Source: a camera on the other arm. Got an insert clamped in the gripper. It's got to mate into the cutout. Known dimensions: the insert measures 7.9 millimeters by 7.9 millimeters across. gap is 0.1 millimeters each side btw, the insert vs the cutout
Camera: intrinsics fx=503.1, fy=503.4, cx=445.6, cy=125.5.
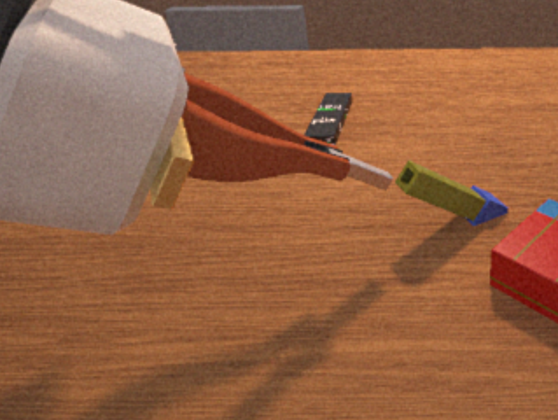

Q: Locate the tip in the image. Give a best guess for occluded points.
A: x=386, y=181
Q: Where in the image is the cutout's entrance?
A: x=407, y=176
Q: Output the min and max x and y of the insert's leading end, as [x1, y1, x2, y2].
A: [379, 171, 393, 191]
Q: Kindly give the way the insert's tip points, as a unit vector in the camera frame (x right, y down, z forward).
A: [0.69, 0.37, 0.63]
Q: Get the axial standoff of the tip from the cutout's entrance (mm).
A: 9.5
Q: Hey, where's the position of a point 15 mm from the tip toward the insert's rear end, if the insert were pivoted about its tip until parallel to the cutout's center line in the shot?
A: x=363, y=172
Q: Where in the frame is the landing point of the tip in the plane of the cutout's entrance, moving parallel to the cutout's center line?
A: x=399, y=186
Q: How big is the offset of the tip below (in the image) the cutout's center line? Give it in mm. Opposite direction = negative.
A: +6.3
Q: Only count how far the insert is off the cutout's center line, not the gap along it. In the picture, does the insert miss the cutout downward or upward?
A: It misses downward in the picture.
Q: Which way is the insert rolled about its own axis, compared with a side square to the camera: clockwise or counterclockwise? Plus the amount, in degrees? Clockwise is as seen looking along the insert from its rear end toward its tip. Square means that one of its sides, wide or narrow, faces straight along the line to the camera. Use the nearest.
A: Can't tell exactly from this view: probably between 25 degrees clockwise and 19 degrees counterclockwise. I'd look again from closer, or from another side.
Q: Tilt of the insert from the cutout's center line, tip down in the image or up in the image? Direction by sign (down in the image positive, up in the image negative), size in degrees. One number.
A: -1
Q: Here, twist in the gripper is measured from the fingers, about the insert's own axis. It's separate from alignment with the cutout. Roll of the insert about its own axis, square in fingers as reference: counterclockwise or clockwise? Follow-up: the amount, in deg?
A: Unclear from this view: probably between 11 degrees clockwise and 34 degrees counterclockwise. I'd look again from closer, or from another side.
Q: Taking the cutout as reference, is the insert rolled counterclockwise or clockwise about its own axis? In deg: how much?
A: Hard to tell from this view: somewhere between 36 degrees clockwise and 9 degrees counterclockwise. A closer look or another angle would help.
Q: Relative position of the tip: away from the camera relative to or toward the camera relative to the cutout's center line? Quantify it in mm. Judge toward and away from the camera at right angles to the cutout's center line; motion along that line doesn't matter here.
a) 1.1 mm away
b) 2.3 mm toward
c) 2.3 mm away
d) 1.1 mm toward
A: c
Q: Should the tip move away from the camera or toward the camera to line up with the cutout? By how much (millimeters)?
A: 2.3 mm toward
